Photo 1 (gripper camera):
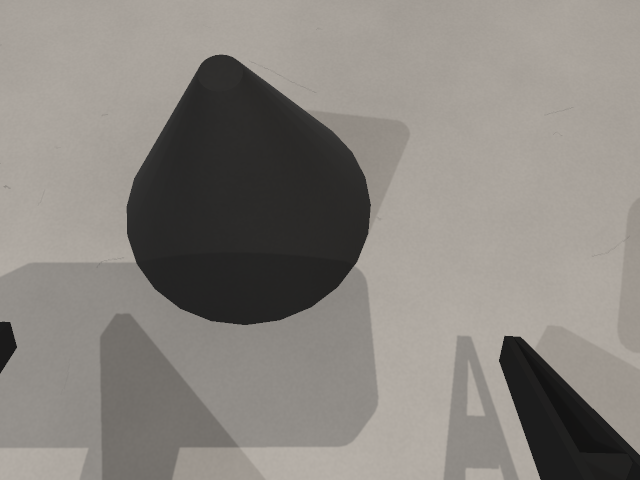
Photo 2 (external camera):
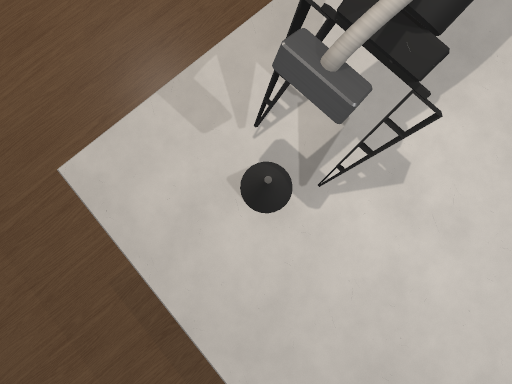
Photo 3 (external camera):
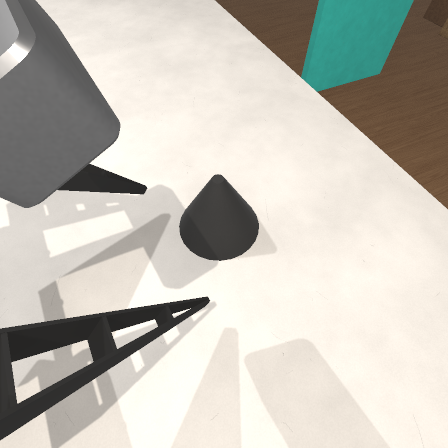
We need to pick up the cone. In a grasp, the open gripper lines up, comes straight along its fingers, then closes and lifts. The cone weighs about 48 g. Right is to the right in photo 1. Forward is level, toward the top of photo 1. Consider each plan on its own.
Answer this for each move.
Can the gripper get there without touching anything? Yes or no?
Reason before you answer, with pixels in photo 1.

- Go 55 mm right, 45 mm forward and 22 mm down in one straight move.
Path of the gripper's tip: (258, 341) to (491, 184)
Height above the table: 21 mm to -1 mm
After 33 mm, a finger hits the cone at (165, 243).
Answer: No

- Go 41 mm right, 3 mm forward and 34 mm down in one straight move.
Path of the gripper's tip: (258, 341) to (437, 361)
Height above the table: 21 mm to -13 mm
After 30 mm, a finger hits the table at (162, 358).
Answer: No

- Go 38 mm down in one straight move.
Path of the gripper's tip: (258, 341) to (270, 374)
Height above the table: 21 mm to -17 mm
After 19 mm, a finger hits the table at (57, 365).
Answer: No
